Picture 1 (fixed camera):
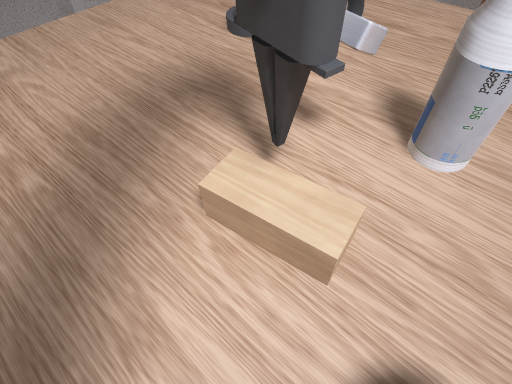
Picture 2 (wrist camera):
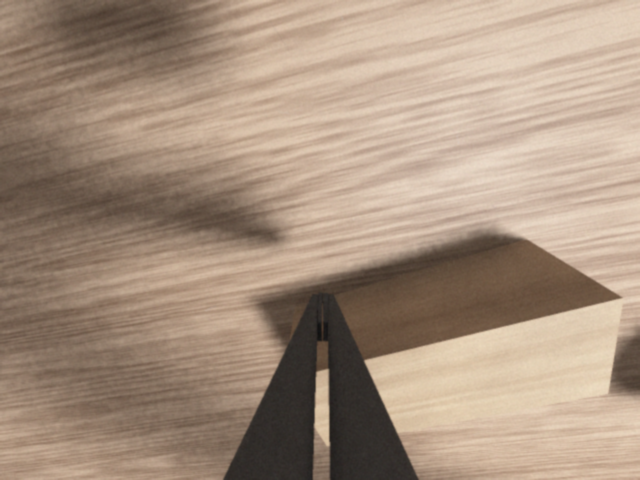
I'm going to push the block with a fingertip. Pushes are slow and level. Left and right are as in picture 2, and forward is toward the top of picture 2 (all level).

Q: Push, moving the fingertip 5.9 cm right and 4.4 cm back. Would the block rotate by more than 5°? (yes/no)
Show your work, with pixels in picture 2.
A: The push goes from (323, 301) to (445, 375).
In picture 2, it goes mostly right.
The center of mass is at (426, 343). Projected to the push's height, it's at (441, 376).
The push's line passes through the center of mass.
Pushing right, through the center of mass, slides it with almost no turn.
Answer: no

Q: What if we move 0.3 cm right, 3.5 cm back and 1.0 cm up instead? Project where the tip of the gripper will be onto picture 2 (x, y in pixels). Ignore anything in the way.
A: (330, 381)

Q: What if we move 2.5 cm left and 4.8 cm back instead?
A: (272, 378)

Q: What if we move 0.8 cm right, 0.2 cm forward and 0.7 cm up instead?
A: (343, 309)
